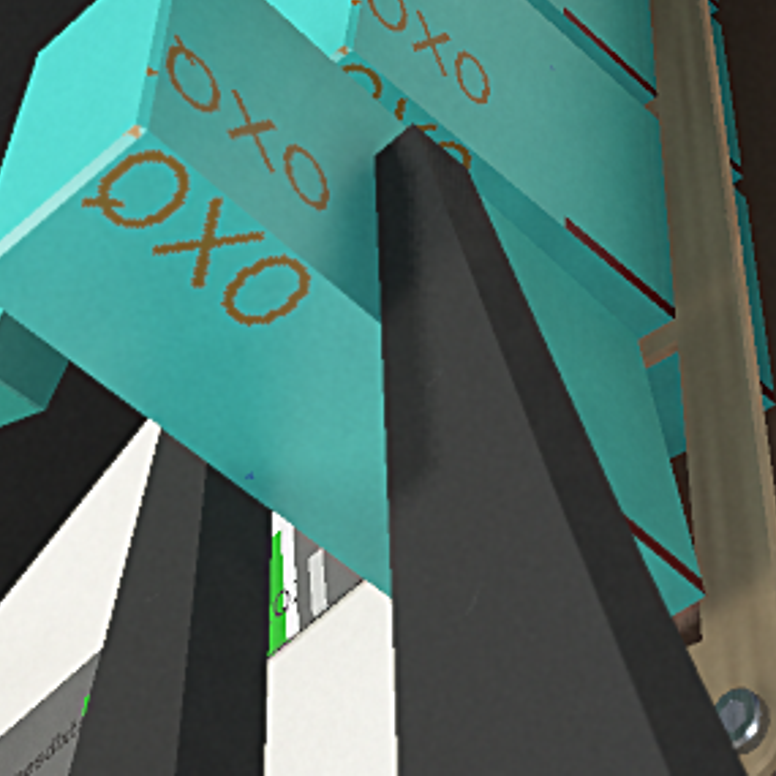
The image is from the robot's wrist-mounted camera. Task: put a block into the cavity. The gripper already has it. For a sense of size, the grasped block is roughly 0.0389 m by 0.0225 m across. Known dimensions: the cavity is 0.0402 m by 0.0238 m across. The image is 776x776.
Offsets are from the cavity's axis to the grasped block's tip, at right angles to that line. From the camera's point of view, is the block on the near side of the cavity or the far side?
The near side.

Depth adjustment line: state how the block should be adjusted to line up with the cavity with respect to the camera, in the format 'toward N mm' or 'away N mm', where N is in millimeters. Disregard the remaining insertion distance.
away 2 mm

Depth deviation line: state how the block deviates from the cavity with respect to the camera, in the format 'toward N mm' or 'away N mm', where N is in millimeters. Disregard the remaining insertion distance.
toward 2 mm

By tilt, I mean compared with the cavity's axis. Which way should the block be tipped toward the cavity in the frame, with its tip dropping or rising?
rising

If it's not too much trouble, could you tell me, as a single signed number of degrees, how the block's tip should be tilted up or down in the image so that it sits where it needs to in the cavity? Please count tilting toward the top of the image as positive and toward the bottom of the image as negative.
+2.2°

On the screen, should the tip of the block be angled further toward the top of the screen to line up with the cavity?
Yes

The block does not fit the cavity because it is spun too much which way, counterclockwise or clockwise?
counterclockwise
